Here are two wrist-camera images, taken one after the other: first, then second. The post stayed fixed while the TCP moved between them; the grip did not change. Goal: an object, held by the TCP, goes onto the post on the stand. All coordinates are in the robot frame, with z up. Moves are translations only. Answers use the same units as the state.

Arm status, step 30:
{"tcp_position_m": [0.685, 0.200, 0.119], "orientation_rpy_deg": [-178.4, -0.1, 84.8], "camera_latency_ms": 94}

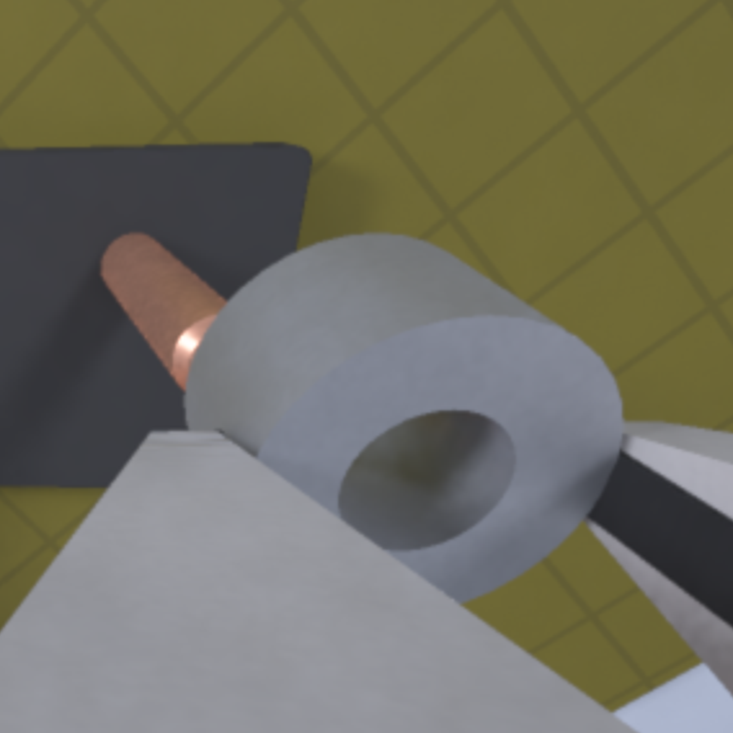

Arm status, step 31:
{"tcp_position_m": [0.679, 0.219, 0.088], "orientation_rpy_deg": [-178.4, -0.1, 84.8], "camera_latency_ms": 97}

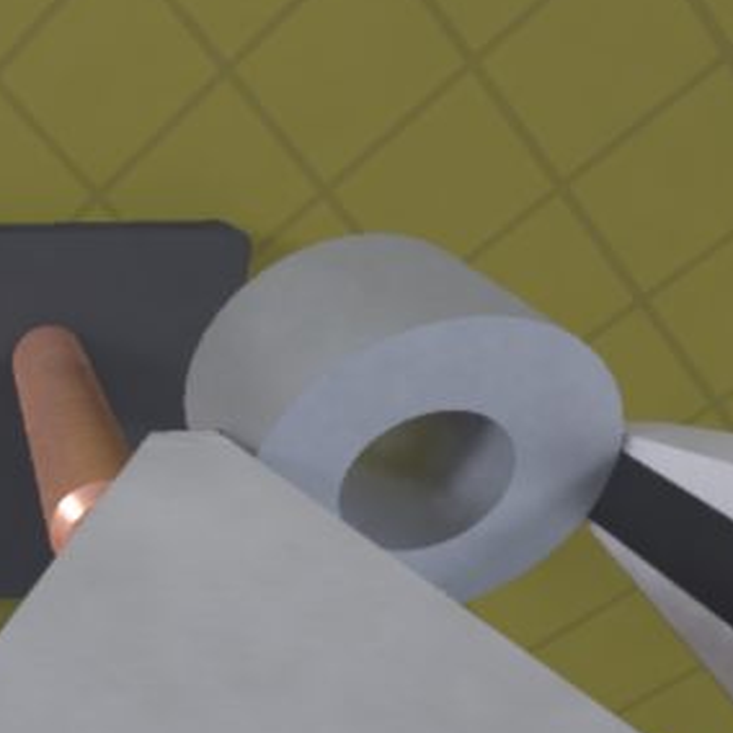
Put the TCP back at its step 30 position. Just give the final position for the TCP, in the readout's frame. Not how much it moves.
[0.685, 0.200, 0.119]
